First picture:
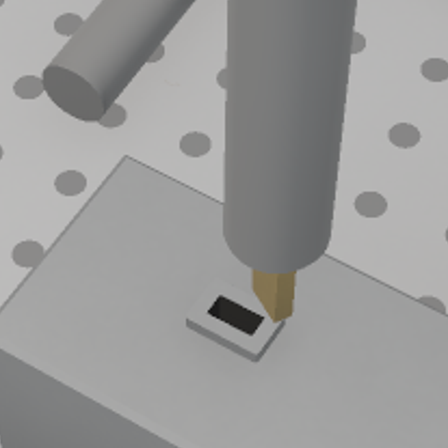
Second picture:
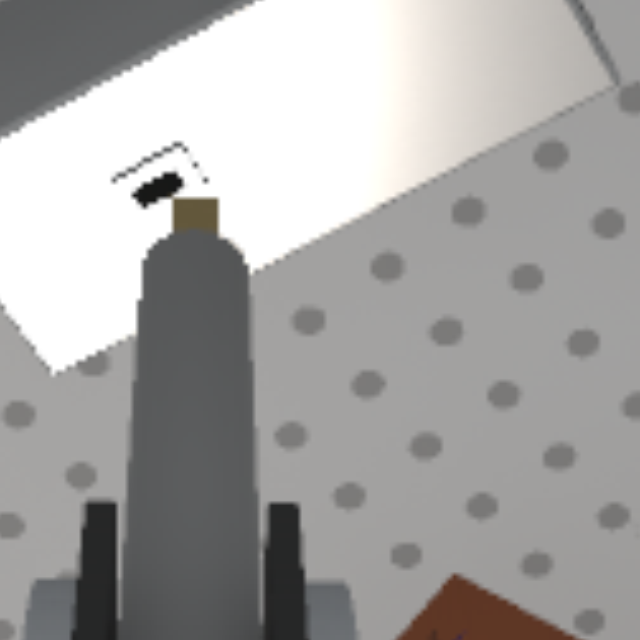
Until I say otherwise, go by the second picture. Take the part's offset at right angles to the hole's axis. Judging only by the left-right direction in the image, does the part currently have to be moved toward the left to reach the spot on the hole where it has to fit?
Yes

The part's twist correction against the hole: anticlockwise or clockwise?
The twist correction is anticlockwise.

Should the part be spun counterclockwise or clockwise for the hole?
Counterclockwise

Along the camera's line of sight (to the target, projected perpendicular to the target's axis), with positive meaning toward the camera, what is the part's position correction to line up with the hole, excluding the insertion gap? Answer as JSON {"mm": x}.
{"mm": -1.5}

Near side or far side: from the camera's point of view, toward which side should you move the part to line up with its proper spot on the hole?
Far side
